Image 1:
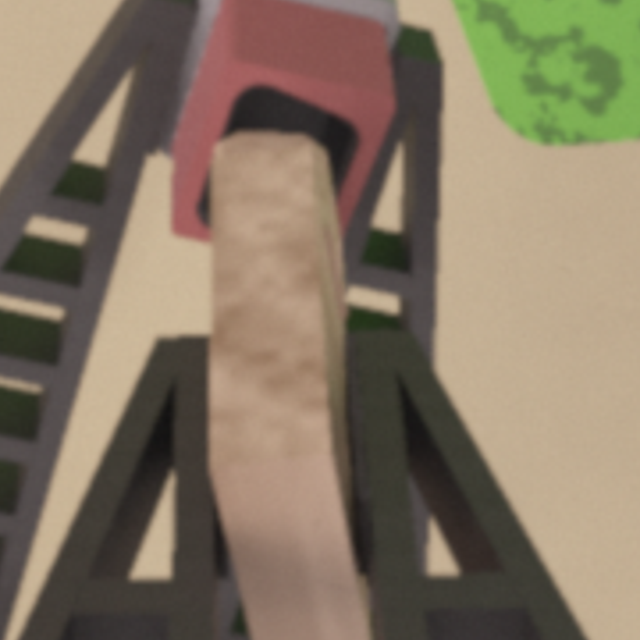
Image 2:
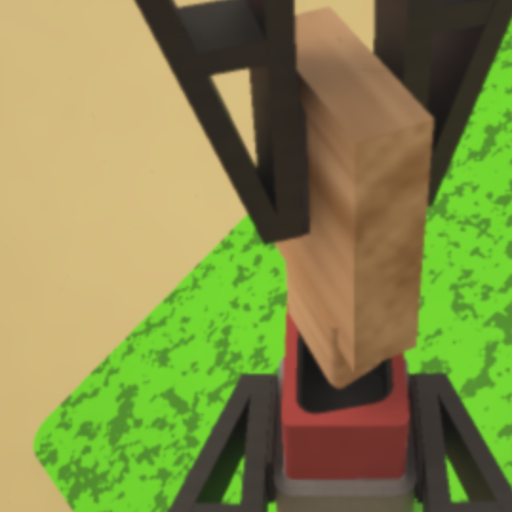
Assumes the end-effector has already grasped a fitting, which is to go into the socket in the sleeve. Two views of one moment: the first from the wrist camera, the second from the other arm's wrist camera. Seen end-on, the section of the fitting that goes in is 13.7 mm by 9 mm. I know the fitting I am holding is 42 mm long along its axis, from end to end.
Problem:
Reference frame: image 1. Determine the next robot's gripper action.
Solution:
Twist the fitting 25 degrees clockwise, as seen from its back end. Then guide it straight in.
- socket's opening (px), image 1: (279, 168)
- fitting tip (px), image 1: (278, 175)
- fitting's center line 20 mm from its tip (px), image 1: (285, 341)
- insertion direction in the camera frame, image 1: [0.03, -0.53, 0.85]
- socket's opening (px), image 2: (344, 358)
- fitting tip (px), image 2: (342, 350)
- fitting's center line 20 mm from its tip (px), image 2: (341, 233)
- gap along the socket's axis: 1.3 mm
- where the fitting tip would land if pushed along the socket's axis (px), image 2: (342, 357)
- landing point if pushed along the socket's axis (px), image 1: (277, 166)
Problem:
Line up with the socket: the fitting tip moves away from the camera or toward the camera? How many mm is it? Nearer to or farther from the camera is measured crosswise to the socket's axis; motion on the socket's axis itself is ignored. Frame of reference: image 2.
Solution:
toward, 0.2 mm
